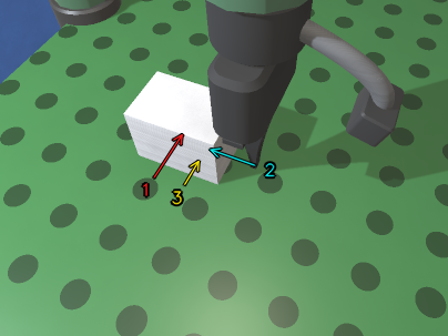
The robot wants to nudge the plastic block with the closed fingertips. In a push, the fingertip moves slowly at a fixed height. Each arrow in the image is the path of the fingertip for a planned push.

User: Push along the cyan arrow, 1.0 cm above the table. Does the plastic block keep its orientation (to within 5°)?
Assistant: Yes.
